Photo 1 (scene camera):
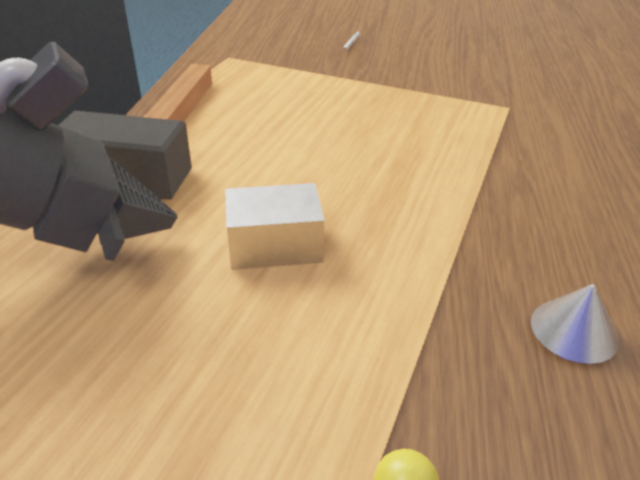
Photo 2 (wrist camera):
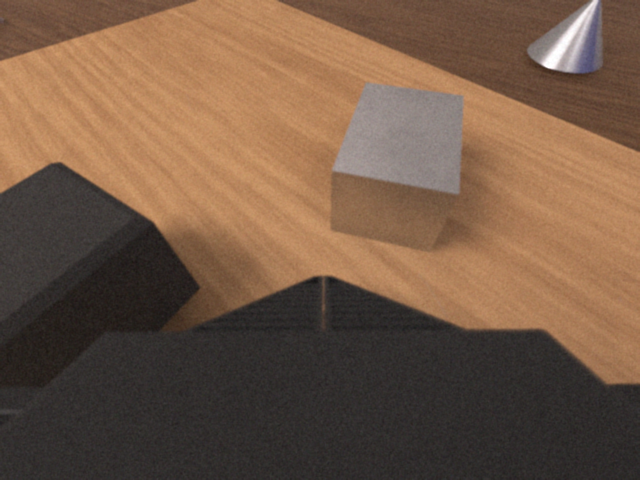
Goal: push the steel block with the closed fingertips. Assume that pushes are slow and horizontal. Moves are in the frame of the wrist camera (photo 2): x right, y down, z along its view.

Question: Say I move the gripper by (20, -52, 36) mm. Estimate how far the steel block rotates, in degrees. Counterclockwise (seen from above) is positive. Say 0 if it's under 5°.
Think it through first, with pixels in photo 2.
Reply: The push goes from (323, 289) to (364, 167).
In photo 2, it goes mostly up.
The center of mass is at (396, 163).
The push's line passes left of the center of mass.
Pushing up, left of the center of mass, turns it clockwise.
Answer: -19

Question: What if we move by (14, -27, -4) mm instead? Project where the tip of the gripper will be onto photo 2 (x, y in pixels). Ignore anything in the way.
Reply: (365, 211)

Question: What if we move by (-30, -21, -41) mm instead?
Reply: (192, 224)
